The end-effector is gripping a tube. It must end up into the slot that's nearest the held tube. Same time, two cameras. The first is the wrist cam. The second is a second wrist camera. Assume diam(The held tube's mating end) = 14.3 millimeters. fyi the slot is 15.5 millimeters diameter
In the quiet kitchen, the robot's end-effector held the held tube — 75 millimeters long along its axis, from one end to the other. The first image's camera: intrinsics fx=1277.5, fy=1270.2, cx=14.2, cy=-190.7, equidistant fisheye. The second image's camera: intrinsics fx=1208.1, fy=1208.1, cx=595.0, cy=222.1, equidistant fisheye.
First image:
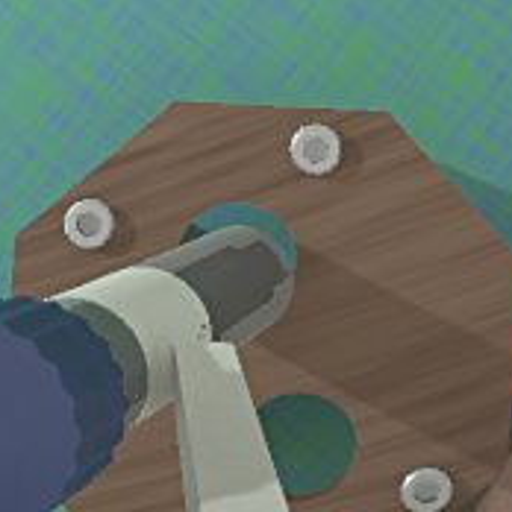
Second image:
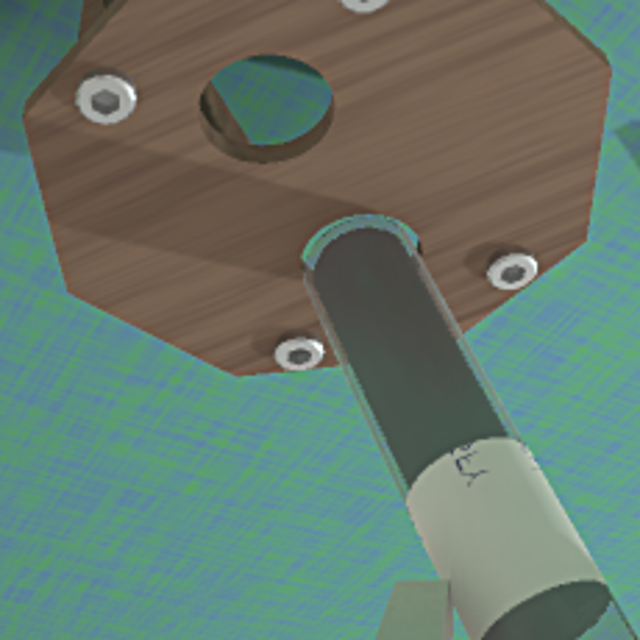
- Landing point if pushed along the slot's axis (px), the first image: (242, 276)
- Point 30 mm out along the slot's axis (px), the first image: (219, 298)
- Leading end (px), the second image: (354, 257)

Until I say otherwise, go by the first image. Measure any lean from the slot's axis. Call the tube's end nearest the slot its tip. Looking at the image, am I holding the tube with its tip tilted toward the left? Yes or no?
No

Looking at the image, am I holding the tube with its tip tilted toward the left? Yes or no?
No
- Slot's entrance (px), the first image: (236, 260)

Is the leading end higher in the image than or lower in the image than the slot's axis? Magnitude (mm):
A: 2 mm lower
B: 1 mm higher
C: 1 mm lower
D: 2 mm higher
A
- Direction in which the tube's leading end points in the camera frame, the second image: [-0.45, -0.63, 0.63]
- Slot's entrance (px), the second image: (362, 259)
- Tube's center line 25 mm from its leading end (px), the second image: (428, 403)

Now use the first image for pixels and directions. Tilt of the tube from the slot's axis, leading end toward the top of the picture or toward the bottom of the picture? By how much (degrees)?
1° up
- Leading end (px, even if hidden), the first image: (242, 278)
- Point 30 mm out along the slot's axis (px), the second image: (395, 452)
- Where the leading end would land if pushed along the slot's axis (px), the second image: (353, 248)
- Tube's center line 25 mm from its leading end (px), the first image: (180, 314)

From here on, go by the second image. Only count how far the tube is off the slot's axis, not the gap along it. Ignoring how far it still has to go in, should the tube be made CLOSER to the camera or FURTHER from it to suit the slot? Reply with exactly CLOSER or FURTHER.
FURTHER
